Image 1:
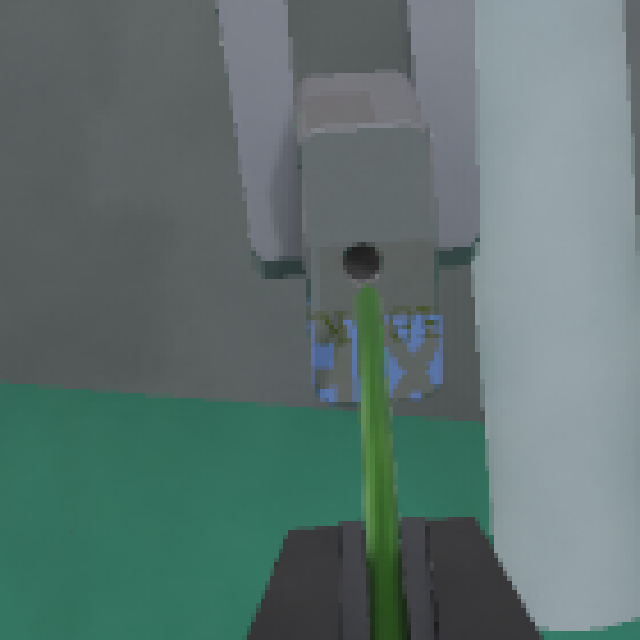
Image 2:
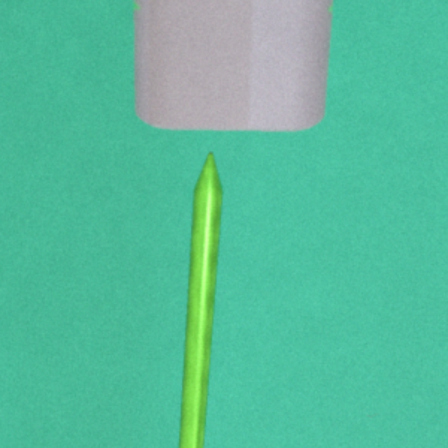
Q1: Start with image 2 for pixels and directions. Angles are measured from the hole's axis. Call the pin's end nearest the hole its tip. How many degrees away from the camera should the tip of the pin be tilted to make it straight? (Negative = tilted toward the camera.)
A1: 3.0°
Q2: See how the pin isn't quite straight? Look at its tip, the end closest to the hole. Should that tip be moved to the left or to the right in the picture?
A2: Left
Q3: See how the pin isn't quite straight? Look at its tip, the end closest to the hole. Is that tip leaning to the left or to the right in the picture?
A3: Right
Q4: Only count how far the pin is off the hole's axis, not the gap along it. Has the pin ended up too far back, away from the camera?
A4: No
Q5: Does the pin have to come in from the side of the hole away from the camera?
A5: No
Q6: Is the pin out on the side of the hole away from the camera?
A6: No
